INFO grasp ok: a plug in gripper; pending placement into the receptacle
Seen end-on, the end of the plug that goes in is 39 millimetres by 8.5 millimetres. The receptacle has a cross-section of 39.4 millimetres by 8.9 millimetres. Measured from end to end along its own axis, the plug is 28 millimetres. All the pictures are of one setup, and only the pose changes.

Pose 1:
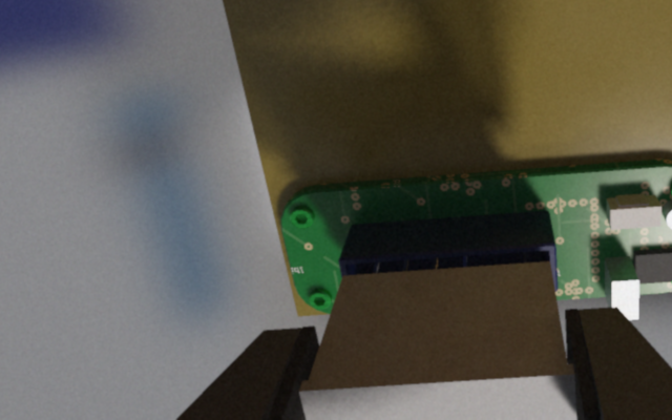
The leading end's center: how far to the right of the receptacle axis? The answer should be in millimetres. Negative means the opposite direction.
0.0
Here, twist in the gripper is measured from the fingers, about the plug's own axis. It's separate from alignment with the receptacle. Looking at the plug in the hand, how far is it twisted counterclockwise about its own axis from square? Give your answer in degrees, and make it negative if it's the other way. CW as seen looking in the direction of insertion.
0
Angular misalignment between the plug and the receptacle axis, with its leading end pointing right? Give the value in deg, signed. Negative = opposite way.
0
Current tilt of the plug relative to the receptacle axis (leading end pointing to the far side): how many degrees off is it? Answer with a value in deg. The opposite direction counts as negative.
0
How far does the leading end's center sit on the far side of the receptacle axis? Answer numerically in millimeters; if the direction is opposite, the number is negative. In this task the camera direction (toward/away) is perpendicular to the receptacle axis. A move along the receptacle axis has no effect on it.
0.0

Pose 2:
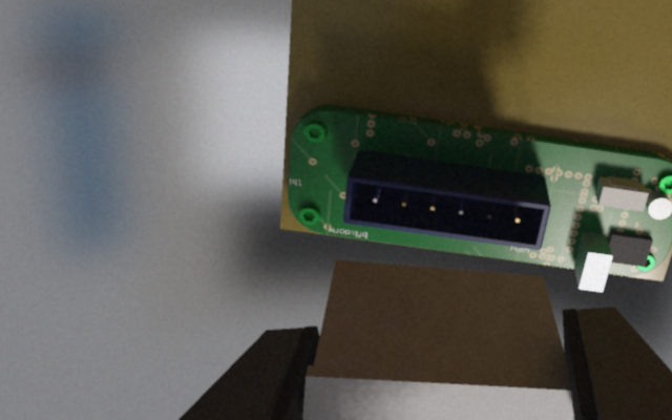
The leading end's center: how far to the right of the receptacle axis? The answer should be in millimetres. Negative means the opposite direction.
-0.2
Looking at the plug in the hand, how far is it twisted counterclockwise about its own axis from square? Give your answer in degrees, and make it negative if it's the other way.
-14
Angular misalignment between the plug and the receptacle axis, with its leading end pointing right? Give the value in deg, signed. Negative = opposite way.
-5
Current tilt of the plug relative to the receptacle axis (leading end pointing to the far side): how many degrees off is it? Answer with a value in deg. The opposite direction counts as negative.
0
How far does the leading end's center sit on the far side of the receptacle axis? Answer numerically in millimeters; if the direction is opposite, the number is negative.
7.0

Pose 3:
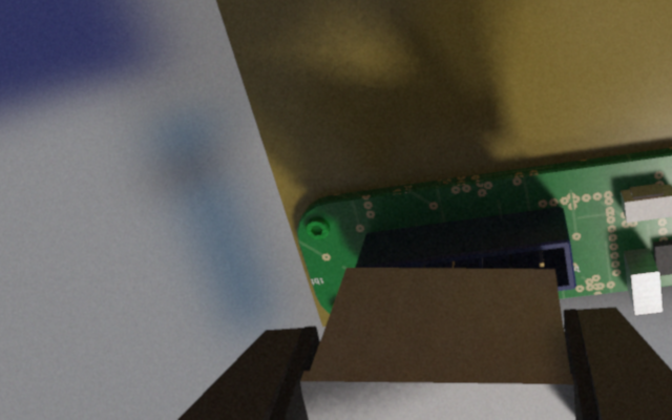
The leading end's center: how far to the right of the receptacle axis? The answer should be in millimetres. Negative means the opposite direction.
-2.7
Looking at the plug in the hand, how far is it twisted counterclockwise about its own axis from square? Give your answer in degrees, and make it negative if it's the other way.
-5
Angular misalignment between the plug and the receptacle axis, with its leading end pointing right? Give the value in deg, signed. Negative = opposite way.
0
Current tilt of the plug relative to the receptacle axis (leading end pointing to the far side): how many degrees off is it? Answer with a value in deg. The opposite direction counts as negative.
0
